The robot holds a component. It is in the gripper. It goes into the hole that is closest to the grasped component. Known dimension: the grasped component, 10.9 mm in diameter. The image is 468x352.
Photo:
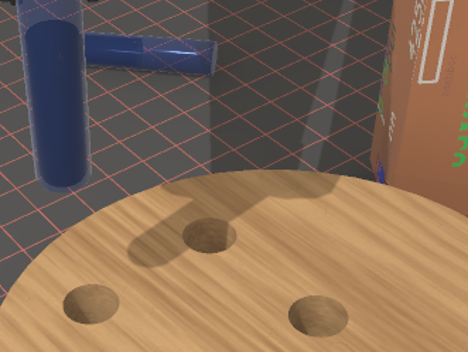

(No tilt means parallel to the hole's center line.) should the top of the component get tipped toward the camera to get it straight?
no
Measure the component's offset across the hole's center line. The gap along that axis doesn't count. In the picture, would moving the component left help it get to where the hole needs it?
No
